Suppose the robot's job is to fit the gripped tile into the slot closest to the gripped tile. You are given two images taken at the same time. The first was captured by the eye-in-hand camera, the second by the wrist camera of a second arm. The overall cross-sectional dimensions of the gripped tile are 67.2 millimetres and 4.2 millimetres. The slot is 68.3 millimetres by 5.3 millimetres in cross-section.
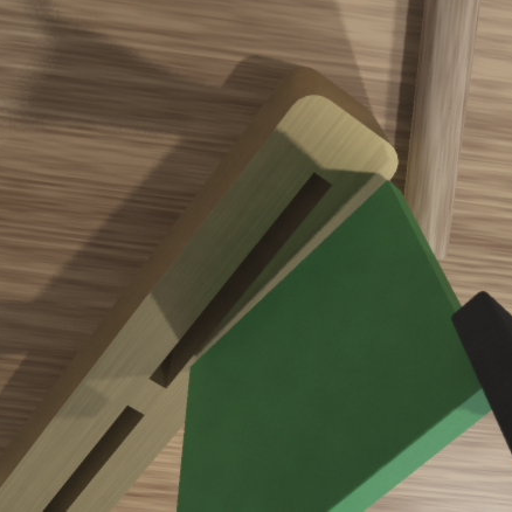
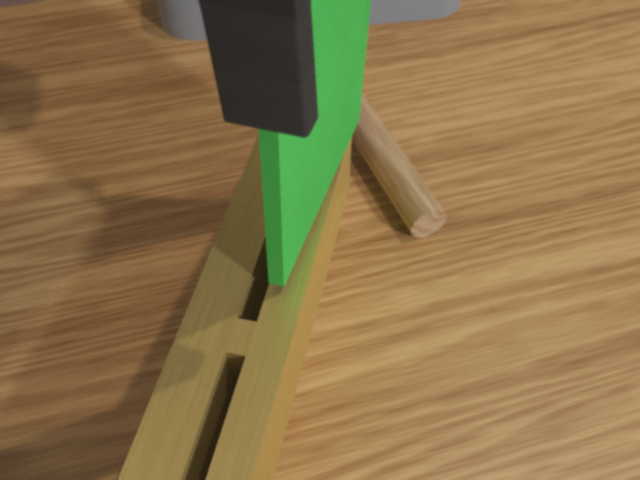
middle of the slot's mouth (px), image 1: (235, 286)
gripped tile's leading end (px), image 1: (290, 282)
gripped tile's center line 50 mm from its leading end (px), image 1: (309, 429)
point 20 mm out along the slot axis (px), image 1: (234, 331)
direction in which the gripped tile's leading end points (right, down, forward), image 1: [-0.03, -0.39, 0.92]
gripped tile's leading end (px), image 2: (318, 193)
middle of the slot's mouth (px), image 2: (280, 219)
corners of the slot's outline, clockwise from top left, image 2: (299, 137), (316, 139), (256, 321), (236, 318)
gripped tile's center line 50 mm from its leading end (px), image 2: (323, 49)
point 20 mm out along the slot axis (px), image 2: (277, 170)
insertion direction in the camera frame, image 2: [0.00, 0.62, 0.79]
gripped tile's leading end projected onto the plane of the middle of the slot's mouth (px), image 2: (318, 199)
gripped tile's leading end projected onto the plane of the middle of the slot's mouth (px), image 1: (289, 277)
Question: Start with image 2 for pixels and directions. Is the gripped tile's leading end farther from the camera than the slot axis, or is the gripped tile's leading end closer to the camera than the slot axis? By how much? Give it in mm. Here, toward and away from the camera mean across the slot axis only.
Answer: farther, 7.0 mm
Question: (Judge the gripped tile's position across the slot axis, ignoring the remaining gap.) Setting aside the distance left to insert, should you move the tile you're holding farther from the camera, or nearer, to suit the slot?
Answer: Nearer
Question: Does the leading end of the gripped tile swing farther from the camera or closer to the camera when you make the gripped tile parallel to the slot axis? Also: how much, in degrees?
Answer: closer, 1°
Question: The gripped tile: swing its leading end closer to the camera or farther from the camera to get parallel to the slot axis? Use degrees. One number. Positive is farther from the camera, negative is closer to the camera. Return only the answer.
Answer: -1
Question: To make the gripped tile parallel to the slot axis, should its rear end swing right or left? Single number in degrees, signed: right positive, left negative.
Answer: -1
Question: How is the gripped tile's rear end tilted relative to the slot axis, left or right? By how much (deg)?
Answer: right, 1°
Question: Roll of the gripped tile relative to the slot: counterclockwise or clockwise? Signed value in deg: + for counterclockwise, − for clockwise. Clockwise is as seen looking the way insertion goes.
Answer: -7
